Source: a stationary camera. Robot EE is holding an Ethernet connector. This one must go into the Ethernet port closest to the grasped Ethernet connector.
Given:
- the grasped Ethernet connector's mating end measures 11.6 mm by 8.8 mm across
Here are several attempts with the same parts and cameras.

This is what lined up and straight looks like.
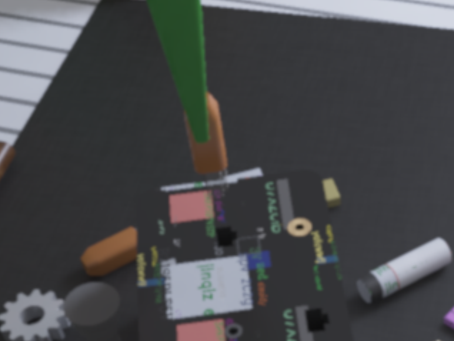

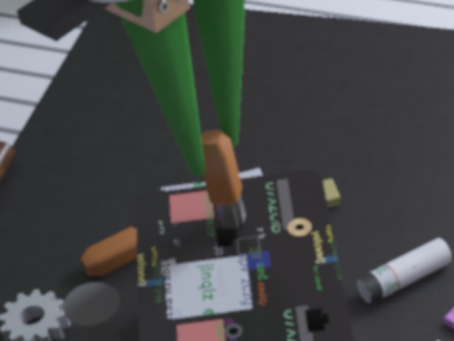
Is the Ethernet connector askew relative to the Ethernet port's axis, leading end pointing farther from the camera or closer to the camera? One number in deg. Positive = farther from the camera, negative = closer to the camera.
-2
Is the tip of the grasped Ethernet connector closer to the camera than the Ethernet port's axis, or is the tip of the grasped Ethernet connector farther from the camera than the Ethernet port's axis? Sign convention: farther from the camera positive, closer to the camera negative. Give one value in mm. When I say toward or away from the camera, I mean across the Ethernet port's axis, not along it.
9.2
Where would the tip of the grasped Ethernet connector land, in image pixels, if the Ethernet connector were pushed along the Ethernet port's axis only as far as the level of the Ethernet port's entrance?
(232, 220)

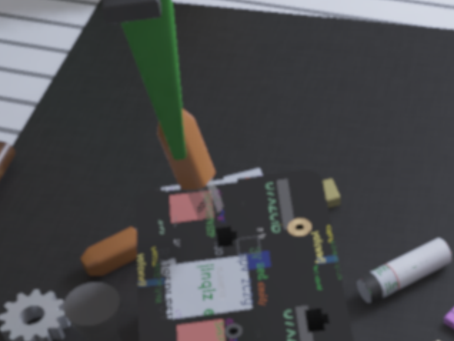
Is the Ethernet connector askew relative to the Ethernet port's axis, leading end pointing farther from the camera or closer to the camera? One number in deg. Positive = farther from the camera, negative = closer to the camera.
-15
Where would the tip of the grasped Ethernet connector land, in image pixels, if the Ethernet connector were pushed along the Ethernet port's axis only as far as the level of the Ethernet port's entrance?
(215, 237)
